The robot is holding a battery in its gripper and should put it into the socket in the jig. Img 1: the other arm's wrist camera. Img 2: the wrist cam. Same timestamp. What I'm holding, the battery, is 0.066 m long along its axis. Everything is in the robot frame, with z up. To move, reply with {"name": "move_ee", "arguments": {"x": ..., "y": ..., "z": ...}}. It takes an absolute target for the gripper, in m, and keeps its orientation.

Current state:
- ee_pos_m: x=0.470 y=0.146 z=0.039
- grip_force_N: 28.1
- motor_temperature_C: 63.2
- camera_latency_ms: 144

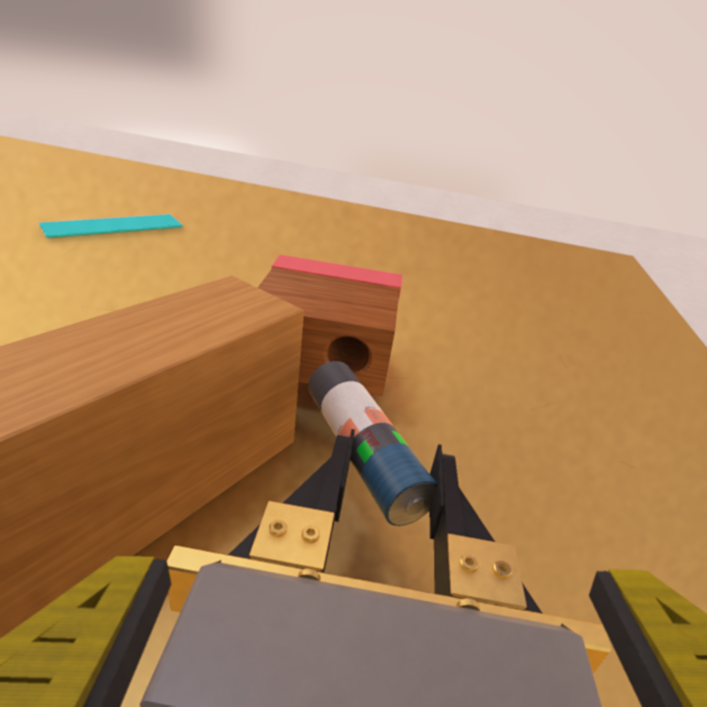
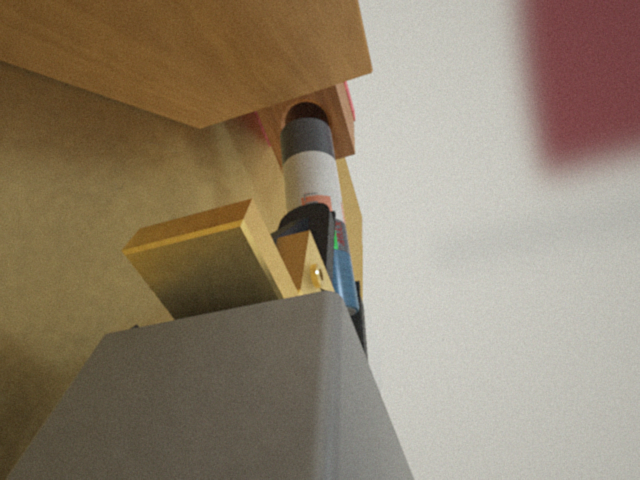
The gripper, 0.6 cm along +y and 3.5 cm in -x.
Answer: {"name": "move_ee", "arguments": {"x": 0.435, "y": 0.152, "z": 0.039}}
